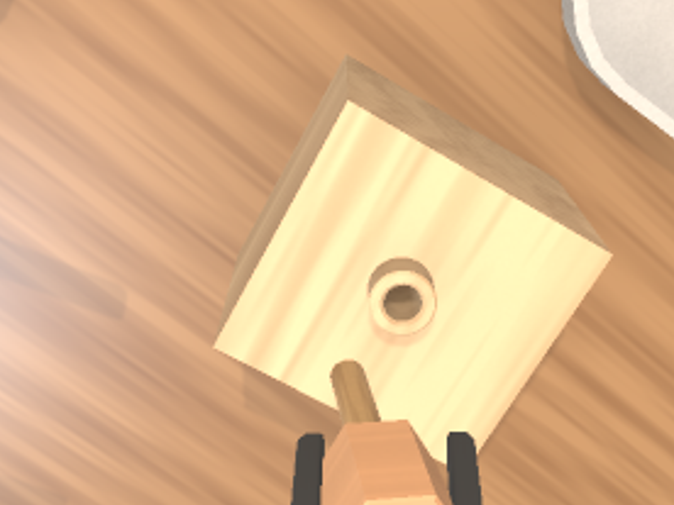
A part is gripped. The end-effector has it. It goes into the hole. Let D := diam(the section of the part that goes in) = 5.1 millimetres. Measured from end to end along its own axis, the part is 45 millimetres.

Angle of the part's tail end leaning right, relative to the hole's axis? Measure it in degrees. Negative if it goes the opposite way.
7
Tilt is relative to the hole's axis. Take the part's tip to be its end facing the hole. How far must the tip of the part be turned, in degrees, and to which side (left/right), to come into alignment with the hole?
7 degrees, right
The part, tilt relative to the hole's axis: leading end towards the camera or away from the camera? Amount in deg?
Towards, 3°
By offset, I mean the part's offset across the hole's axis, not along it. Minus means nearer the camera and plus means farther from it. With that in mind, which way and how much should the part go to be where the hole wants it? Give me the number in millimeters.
-5.3 mm
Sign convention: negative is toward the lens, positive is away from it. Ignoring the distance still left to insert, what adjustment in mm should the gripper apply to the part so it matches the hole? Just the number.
-5.3
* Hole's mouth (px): (403, 304)
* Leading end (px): (347, 374)
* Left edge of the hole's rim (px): (383, 306)
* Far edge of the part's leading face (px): (348, 390)
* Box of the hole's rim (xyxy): [383, 286, 422, 322]
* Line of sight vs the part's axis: 27°
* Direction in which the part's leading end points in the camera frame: [-0.16, -0.48, 0.86]
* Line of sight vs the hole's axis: 20°
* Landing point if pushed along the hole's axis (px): (346, 341)
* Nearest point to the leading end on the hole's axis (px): (407, 335)
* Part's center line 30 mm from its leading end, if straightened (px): (349, 473)
